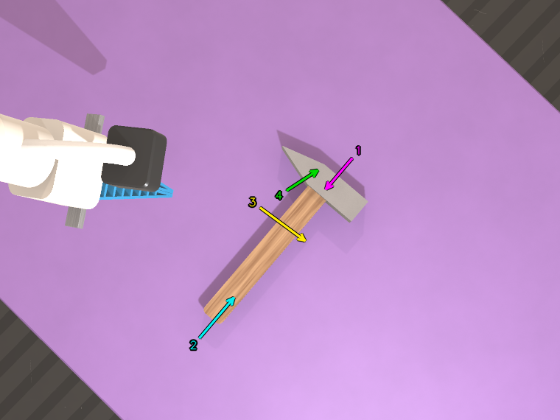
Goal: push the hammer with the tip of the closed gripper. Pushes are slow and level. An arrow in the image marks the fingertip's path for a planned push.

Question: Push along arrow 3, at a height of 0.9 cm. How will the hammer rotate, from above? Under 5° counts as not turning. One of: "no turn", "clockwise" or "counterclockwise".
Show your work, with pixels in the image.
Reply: The push goes from [260, 208] to [304, 240].
In the image, it goes mostly right.
The center of mass is at [321, 192].
The push's line passes below the center of mass.
Pushing right, below the center of mass, turns it counterclockwise.
Answer: counterclockwise
